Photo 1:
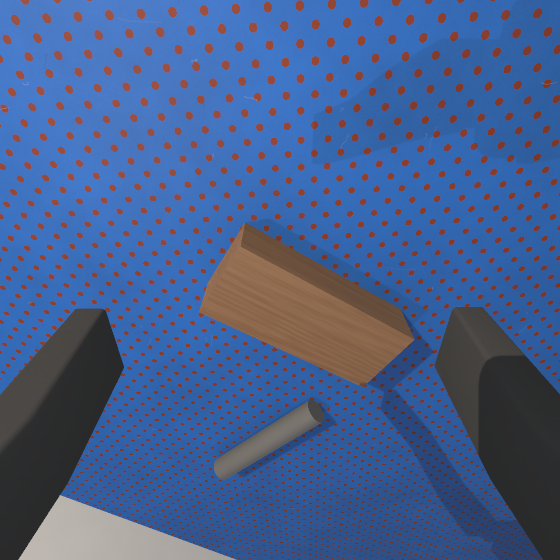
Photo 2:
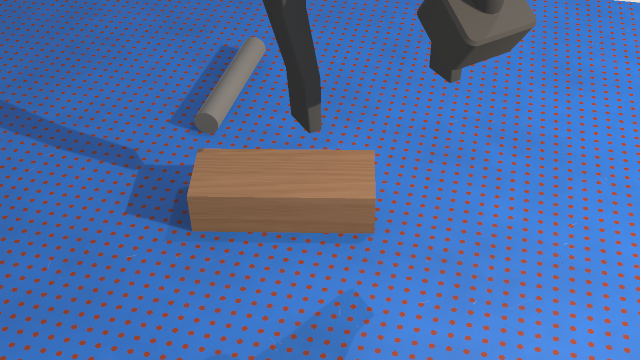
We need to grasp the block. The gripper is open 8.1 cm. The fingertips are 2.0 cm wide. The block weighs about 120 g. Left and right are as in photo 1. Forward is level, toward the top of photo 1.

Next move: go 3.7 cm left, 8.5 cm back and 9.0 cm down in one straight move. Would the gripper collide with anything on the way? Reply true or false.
false
